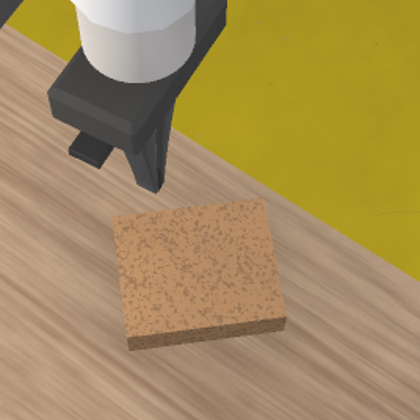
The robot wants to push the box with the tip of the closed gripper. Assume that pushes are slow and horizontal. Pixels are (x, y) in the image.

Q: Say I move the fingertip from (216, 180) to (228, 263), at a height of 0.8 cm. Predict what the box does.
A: It slides, and turns clockwise by about 25° (seen from above).
